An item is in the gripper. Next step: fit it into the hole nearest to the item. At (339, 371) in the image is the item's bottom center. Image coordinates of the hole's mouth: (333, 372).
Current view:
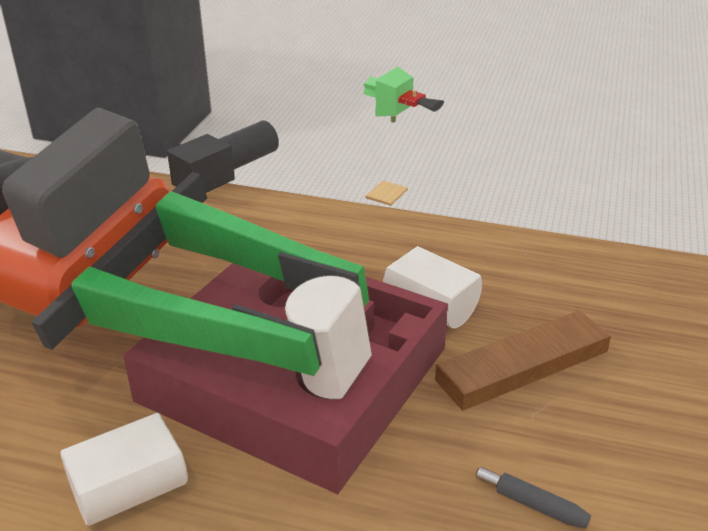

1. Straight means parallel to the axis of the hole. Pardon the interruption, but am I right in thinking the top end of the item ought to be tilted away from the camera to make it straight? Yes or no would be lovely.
Yes

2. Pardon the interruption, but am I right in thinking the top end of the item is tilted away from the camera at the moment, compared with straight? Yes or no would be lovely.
No

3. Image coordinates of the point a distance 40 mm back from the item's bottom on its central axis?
(325, 306)

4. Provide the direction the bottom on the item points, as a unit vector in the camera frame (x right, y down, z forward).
[0.13, 0.74, 0.66]

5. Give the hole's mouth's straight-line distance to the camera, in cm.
38.4 cm

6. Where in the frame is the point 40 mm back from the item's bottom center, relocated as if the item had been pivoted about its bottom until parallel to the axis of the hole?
(337, 298)

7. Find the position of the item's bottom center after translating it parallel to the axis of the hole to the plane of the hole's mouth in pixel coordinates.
(339, 377)
